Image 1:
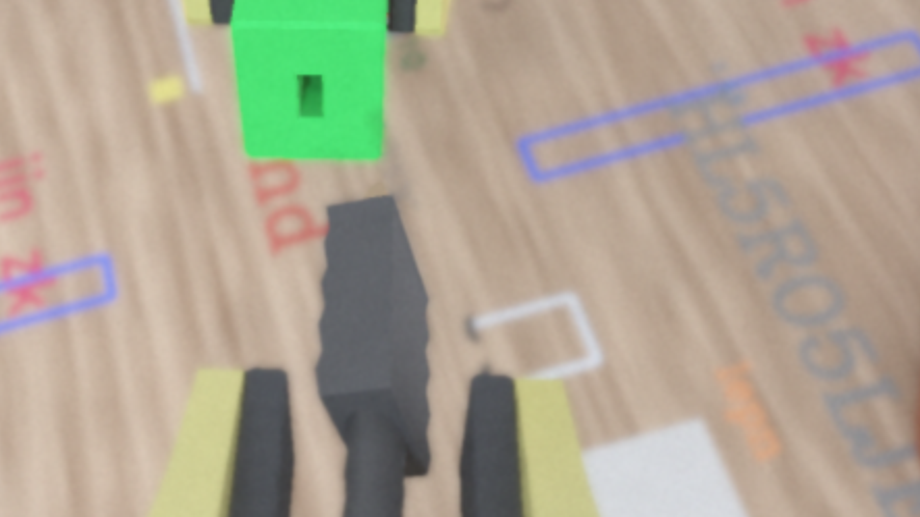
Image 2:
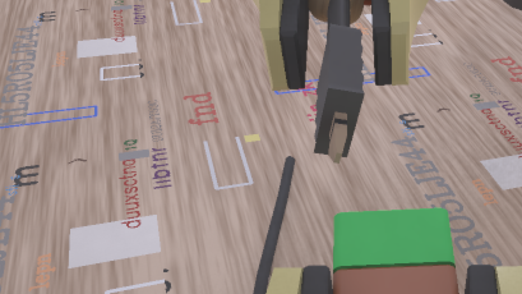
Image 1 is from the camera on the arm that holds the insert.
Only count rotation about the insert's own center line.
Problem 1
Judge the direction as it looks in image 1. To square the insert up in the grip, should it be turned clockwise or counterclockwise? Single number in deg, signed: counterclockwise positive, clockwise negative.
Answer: -15
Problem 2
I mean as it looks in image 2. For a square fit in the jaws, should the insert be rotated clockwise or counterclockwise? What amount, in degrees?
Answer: counterclockwise, 15°
